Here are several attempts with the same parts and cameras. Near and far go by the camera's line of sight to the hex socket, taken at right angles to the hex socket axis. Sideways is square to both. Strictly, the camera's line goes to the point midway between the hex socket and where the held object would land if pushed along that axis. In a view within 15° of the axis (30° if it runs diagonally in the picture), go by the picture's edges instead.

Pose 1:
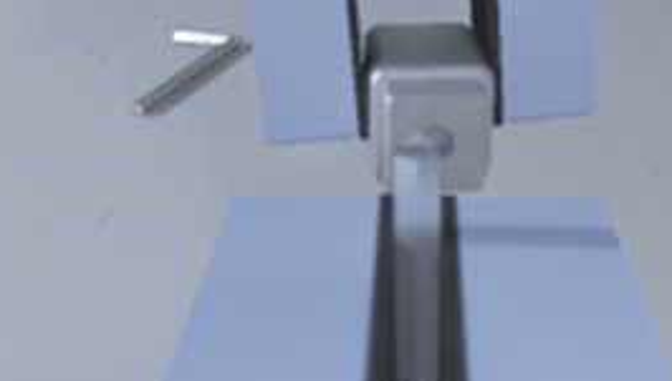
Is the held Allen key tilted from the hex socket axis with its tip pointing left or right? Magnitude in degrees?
right, 5 deg
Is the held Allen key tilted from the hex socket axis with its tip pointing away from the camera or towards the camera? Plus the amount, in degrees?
away, 5 deg
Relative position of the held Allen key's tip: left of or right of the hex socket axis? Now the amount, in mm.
left, 2.2 mm
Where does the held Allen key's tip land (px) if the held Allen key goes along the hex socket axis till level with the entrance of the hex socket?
[414, 128]

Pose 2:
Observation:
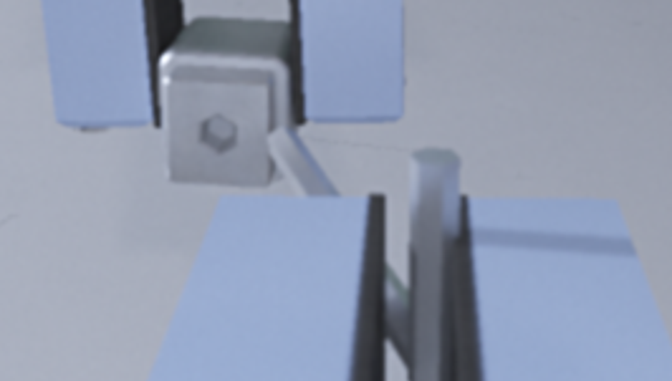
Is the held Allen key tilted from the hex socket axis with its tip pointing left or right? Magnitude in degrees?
left, 19 deg
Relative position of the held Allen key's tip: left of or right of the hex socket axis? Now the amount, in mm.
right, 7.2 mm
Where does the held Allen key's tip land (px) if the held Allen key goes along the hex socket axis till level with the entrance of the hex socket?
[283, 135]

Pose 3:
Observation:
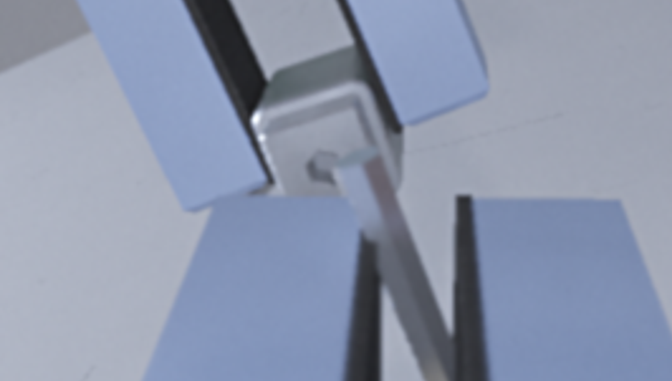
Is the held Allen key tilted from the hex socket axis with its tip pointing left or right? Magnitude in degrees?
left, 10 deg
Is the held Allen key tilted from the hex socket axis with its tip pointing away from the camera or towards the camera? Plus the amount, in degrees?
away, 6 deg
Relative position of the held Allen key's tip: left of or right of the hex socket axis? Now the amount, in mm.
right, 2.8 mm
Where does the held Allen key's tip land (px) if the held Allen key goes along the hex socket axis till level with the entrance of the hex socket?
[350, 159]

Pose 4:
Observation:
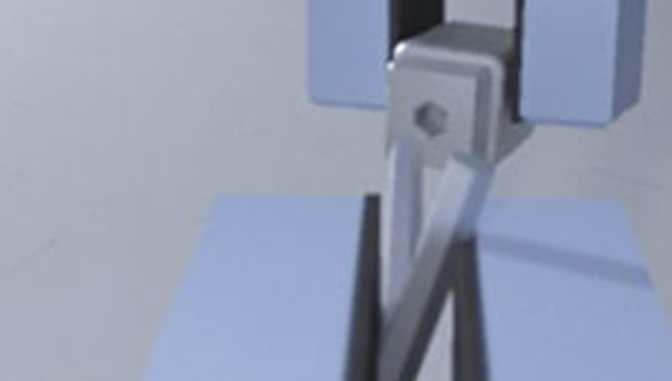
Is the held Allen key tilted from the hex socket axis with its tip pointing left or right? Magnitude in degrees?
left, 21 deg
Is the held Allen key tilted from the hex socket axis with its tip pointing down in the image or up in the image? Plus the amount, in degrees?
up, 3 deg
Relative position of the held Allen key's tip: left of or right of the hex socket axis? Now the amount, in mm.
right, 2.6 mm
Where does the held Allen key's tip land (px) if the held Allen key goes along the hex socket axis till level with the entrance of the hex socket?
[448, 119]

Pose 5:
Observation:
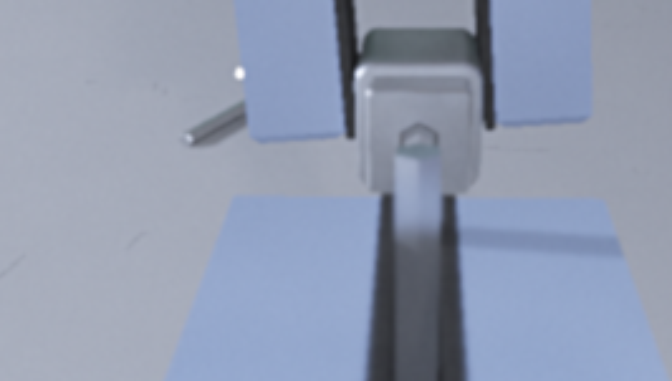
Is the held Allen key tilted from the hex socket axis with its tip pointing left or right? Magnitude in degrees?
0 deg
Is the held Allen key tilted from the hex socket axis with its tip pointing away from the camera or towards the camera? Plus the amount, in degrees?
0 deg
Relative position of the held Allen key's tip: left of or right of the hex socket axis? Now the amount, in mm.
0.0 mm
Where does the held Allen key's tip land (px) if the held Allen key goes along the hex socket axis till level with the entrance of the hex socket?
[418, 143]

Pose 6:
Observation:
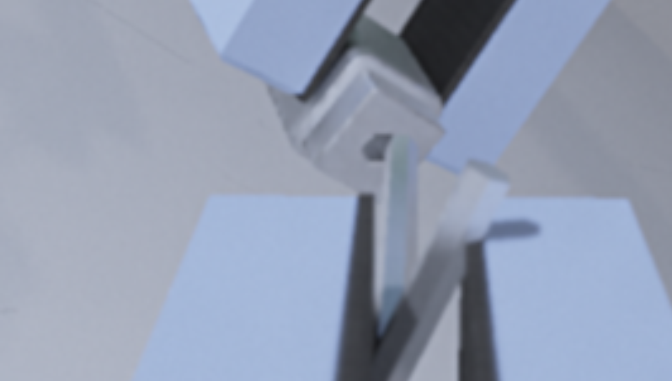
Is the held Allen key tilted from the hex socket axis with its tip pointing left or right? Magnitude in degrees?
right, 10 deg
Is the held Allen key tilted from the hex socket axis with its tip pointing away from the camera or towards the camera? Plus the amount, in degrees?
away, 19 deg
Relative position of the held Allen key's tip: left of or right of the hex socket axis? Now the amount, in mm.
right, 2.4 mm
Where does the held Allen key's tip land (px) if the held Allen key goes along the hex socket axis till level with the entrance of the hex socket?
[383, 113]

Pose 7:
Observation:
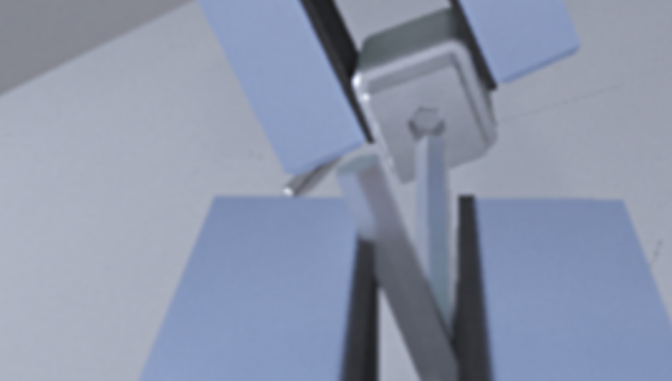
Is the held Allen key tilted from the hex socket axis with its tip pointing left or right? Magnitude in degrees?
0 deg
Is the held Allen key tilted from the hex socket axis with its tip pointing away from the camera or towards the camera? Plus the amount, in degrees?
0 deg
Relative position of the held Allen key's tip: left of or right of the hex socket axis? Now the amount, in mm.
right, 0.6 mm
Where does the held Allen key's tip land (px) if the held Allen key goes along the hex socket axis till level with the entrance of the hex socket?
[431, 117]

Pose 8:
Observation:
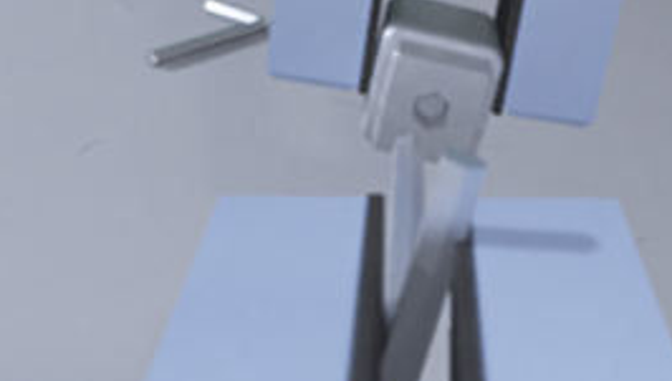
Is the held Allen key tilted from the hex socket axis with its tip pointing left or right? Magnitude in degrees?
0 deg
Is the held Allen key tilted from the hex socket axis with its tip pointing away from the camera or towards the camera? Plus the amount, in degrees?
away, 1 deg
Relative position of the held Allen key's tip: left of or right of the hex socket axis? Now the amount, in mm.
left, 2.7 mm
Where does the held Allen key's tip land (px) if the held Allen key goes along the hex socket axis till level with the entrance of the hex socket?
[409, 125]
